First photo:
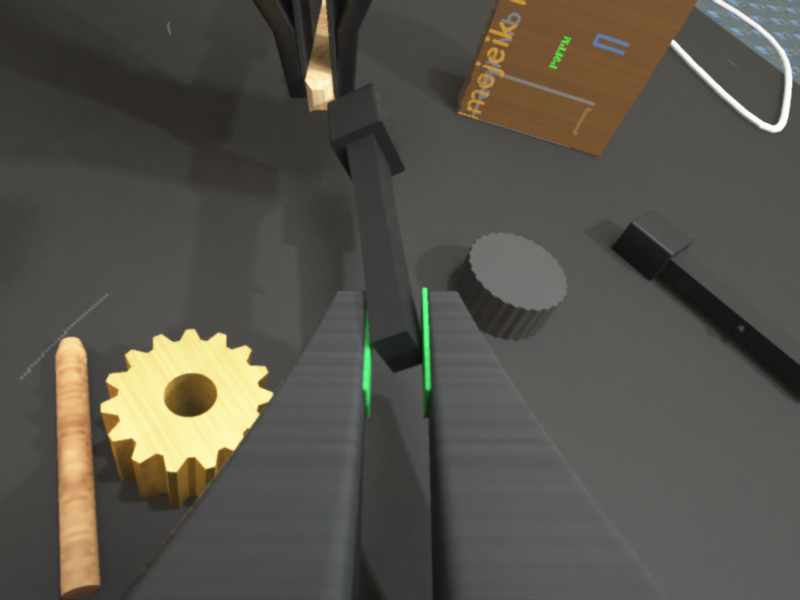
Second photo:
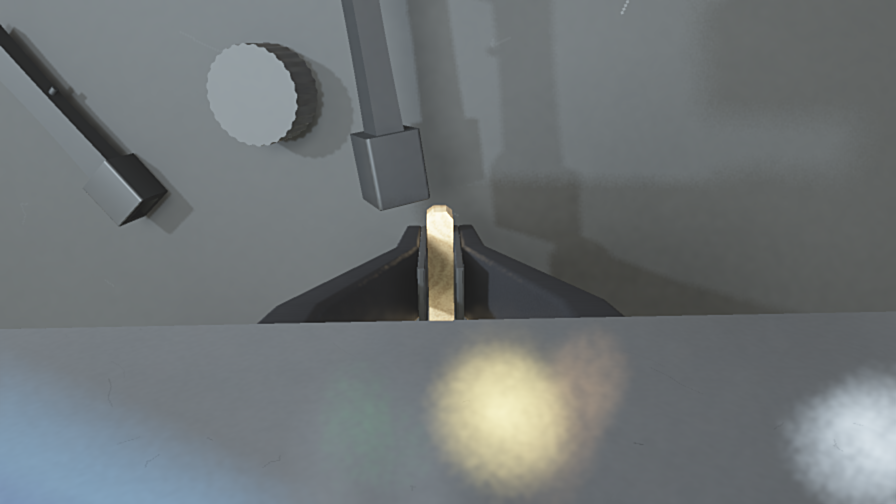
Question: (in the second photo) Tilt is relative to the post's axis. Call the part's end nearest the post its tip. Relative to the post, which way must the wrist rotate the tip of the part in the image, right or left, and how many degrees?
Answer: Left, 7 degrees

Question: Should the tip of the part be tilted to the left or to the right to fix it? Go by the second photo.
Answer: The tip should be tilted to the left.

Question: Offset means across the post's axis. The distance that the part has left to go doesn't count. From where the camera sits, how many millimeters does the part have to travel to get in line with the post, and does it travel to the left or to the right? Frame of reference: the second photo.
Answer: 12 mm, to the right

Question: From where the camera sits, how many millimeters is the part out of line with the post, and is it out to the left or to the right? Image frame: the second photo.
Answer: 12 mm, to the left

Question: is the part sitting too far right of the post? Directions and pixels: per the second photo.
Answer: no

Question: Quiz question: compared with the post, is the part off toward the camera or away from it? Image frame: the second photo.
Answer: Away from it
